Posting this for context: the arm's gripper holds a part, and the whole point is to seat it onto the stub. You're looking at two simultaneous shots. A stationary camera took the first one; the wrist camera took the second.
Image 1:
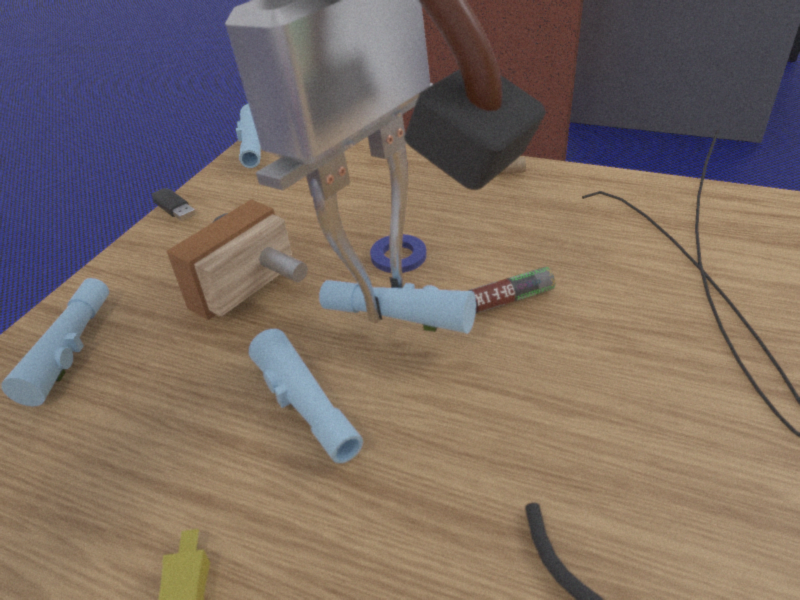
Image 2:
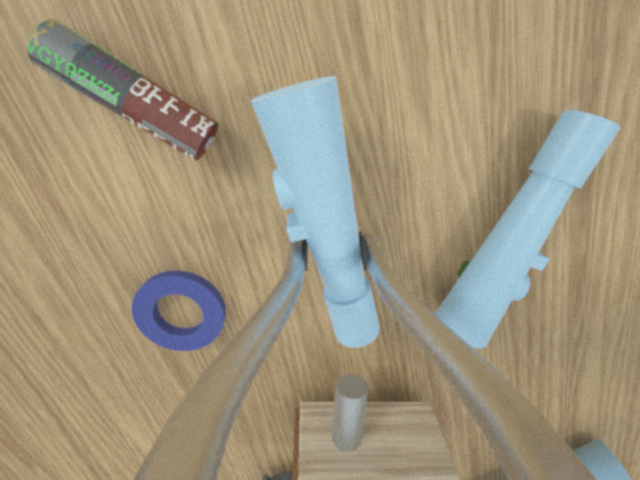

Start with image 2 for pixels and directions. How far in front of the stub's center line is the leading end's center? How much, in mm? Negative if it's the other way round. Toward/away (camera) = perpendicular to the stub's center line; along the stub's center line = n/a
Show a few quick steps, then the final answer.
Image 2: leading end at (357, 330), stub at (351, 385)
Image 1: leading end at (326, 294), stub at (300, 272)
Let g be the gap along the axis, d the offset away from image 2's camera, and s the offset to the right in image 2
s ≈ 0.1 mm
In image 2 it looks 18.6 mm out along the axis: 0.7 g + 0.71 d = 18.6
In image 1 it looks 4.8 mm across the axis (down is positive): 0.77 d + 0.63 s = 4.8
Solving: g = 20.3 mm, d = 6.2 mm
Answer: -6.2
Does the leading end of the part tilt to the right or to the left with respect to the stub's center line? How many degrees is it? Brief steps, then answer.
Leading end at (357, 330)
50 mm back along its center line: (325, 209)
If it were straight, that would be at (370, 198)
The difference has a component of 42.7 px to the left
At about 3.32 px/mm, that's 42.7 / 3.32 = 12.9 mm
Its tail end leans asin(12.9 / 50) = 15° that way, so its leading end points to the right
Answer: right, 15°
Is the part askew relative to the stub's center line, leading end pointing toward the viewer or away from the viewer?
away
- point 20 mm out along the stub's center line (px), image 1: (325, 284)
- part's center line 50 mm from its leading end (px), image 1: (408, 304)
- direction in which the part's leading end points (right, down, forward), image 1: [-0.92, -0.11, 0.39]
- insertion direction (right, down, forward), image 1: [-0.79, -0.35, 0.51]
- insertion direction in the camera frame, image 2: [-0.04, 0.92, 0.39]
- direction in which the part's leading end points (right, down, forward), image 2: [0.24, 0.84, 0.48]
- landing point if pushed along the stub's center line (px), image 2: (353, 373)
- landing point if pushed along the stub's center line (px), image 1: (300, 281)
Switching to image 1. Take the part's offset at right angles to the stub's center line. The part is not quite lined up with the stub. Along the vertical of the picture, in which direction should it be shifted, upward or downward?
Upward
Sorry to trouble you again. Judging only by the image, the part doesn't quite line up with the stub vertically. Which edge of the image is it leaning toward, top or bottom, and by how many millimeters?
Bottom, 4.7 mm
